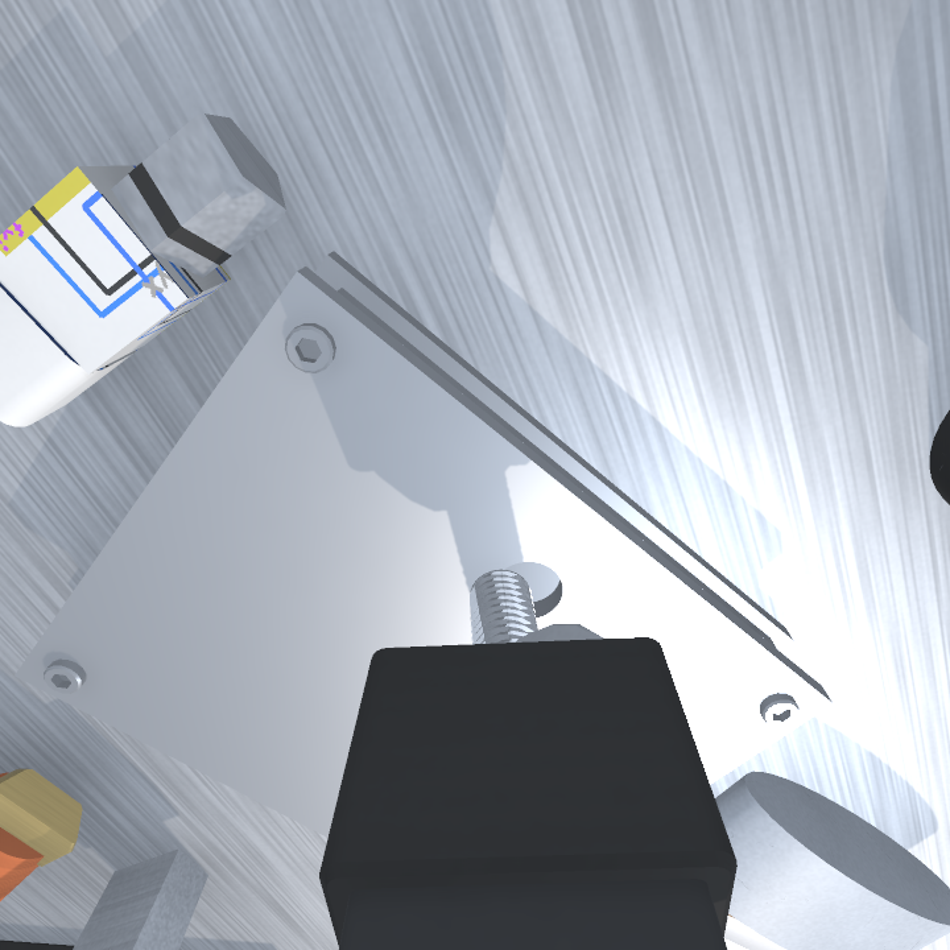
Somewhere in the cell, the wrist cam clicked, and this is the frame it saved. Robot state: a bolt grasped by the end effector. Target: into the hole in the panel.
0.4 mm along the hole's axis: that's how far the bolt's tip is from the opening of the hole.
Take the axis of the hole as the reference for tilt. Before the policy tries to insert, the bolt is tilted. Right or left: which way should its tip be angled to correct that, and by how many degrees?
Right, 4 degrees
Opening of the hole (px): (527, 591)
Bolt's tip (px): (499, 593)
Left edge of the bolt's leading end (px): (470, 596)
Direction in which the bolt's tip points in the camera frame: [-0.06, -0.42, 0.90]
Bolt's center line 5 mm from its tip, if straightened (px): (500, 619)
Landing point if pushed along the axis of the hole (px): (499, 591)
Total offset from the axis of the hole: 3.6 mm
